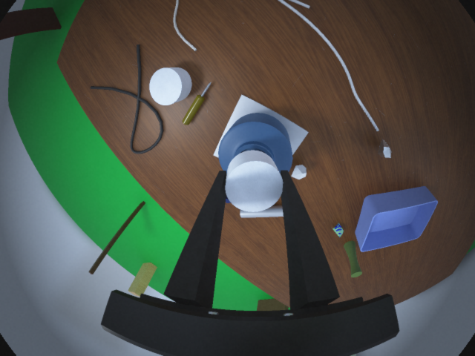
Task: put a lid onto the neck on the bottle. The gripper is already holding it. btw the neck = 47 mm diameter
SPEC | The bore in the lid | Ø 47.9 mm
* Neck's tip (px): (253, 163)
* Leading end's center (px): (252, 174)
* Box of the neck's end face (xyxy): [233, 145, 273, 180]
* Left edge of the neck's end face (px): (233, 159)
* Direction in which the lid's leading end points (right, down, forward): [0.00, -0.44, 0.90]
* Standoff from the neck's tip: 17 mm
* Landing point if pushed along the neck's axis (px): (254, 166)
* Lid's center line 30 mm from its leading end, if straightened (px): (247, 191)
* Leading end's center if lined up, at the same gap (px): (251, 171)
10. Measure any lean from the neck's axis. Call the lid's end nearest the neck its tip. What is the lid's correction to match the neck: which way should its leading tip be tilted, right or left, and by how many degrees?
Right, 10 degrees
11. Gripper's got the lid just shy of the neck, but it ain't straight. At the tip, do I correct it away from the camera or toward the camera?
Toward
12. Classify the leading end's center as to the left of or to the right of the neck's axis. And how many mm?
Right, 1 mm
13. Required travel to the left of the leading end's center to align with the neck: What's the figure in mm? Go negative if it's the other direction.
1
